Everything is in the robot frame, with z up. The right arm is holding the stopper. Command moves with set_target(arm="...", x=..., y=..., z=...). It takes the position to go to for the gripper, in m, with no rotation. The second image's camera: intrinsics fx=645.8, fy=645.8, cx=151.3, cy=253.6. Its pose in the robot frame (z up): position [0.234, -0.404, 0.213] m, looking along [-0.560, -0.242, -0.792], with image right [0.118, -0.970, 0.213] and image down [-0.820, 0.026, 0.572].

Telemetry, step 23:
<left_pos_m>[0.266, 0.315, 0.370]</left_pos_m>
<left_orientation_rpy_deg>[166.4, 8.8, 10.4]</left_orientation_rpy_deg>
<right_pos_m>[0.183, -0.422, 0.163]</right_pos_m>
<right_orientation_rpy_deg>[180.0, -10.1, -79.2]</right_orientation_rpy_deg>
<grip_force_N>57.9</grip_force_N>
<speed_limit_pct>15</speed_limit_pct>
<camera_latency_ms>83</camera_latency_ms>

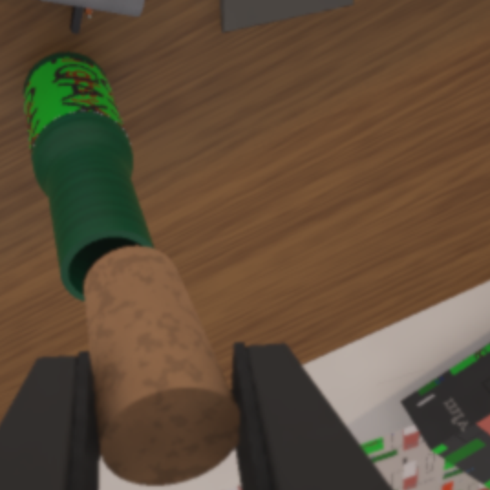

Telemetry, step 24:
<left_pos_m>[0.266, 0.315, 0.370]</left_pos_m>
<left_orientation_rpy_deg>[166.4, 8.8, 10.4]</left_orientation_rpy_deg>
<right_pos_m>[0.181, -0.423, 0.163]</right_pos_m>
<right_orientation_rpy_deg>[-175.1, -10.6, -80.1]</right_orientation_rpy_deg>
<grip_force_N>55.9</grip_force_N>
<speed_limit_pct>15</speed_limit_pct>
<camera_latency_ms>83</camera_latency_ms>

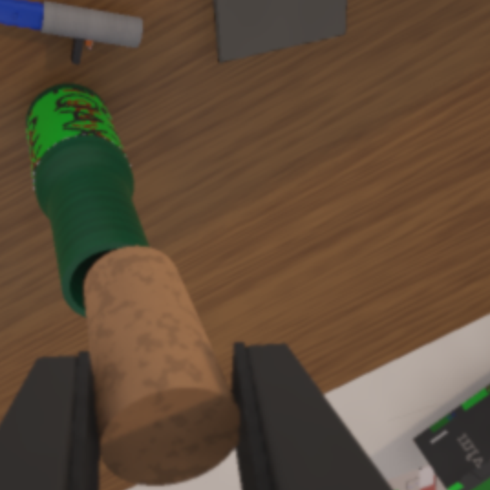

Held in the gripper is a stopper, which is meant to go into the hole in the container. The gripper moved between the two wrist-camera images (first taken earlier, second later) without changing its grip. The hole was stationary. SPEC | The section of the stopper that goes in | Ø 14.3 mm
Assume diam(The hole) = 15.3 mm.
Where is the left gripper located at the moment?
[0.266, 0.315, 0.370]
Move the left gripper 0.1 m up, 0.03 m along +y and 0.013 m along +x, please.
set_target(arm="left", x=0.279, y=0.345, z=0.470)
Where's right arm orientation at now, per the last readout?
[-175.1, -10.6, -80.1]
